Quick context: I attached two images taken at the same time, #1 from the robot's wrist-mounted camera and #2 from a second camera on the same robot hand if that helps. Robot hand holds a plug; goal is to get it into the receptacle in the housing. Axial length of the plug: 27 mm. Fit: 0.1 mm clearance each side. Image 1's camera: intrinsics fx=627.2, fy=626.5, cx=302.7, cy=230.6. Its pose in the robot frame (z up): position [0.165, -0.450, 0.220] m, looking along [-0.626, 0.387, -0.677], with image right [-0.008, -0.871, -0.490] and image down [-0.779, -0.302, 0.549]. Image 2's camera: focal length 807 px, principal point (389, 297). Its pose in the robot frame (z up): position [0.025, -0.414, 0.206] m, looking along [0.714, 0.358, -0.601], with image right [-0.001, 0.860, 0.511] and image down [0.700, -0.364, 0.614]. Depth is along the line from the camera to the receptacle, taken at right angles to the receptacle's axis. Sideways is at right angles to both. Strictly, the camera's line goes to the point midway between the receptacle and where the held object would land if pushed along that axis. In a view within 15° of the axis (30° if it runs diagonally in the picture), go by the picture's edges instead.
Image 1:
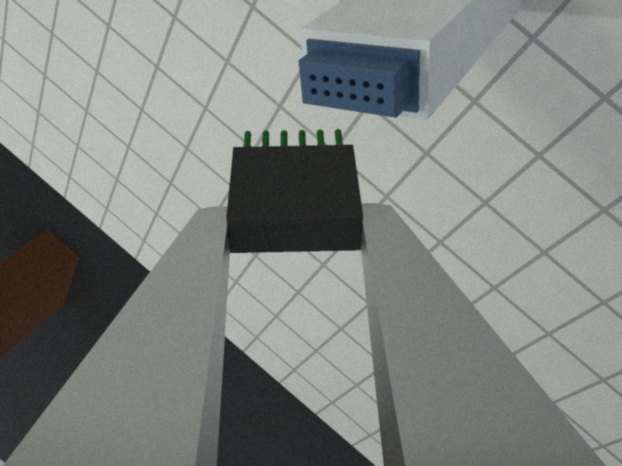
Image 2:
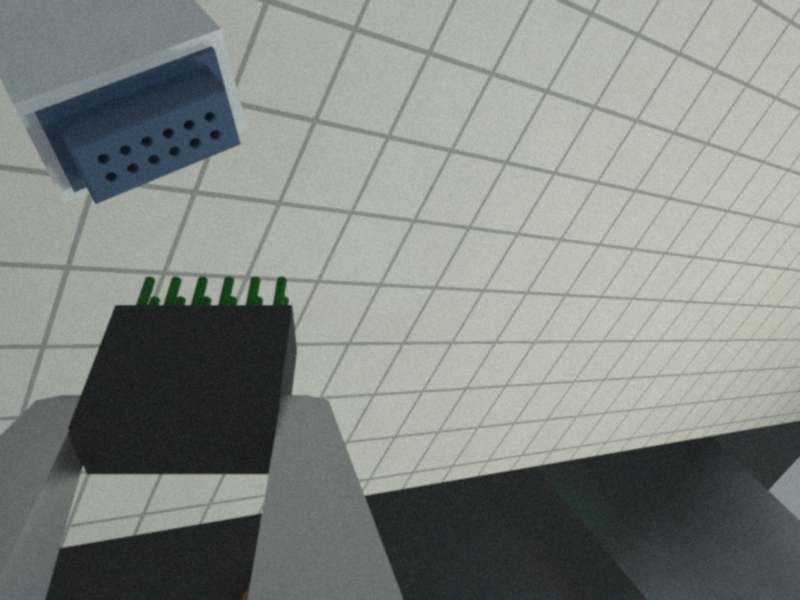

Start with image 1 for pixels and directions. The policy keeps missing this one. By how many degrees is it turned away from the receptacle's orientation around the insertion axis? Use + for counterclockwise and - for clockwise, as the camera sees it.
-7°
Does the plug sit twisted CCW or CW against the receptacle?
It sits twisted 7° CW.
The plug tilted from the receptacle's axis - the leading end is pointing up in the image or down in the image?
Up
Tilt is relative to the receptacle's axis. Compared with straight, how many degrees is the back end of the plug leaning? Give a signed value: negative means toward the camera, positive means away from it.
-18°
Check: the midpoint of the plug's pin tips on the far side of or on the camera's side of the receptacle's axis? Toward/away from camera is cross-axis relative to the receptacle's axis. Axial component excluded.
Camera's side
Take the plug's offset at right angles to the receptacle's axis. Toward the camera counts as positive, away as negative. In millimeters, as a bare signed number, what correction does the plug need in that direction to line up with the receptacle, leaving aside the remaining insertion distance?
-5
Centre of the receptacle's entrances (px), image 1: (345, 89)
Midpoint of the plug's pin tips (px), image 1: (293, 140)
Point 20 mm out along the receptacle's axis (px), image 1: (304, 126)
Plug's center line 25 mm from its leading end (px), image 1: (295, 226)
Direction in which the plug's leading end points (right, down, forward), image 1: [-0.02, -0.68, 0.73]
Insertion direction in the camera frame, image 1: [0.49, -0.55, 0.68]
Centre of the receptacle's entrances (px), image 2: (160, 147)
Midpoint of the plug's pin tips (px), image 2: (217, 290)
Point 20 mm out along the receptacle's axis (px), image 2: (209, 218)
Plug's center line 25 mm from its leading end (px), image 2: (181, 437)
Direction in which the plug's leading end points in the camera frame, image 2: [0.00, -0.66, 0.75]
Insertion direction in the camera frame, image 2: [-0.51, -0.61, 0.60]
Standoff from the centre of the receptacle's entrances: 31 mm
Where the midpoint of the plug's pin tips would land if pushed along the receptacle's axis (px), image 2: (143, 171)
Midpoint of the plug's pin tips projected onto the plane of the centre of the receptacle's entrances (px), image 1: (360, 79)
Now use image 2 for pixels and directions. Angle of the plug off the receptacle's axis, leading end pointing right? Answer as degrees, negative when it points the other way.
28
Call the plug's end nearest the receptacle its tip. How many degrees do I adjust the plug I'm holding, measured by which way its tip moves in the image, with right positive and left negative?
-28°
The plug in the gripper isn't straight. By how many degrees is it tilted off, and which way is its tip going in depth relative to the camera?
14°, tip away from the camera
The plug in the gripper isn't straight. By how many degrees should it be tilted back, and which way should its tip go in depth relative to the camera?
14°, tip toward the camera
